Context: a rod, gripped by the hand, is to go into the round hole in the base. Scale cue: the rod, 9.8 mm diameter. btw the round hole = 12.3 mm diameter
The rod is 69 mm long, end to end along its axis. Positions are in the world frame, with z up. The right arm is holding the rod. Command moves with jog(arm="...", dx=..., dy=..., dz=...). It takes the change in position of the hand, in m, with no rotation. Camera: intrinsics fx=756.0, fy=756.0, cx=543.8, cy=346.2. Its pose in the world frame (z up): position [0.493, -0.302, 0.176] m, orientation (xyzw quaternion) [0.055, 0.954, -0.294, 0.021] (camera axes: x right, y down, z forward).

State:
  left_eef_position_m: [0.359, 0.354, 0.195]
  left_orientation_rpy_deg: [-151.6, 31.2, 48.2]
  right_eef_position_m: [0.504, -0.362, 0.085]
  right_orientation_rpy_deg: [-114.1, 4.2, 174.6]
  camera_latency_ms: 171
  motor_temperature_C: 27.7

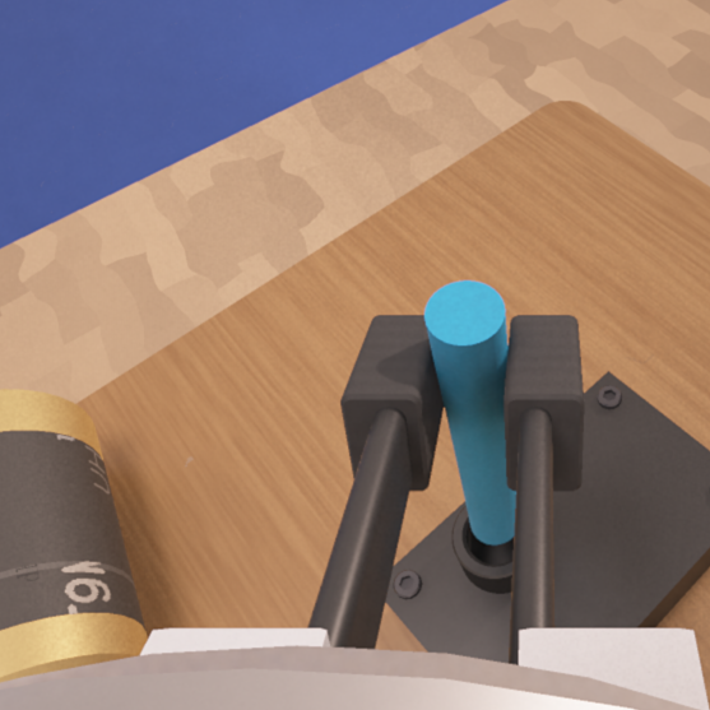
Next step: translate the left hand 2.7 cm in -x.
jog(arm="left", dx=-0.027, dy=0.000, dz=0.000)
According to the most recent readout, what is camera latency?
171 ms
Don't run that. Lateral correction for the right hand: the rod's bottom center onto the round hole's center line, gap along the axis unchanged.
jog(arm="right", dx=0.000, dy=0.002, dz=0.000)
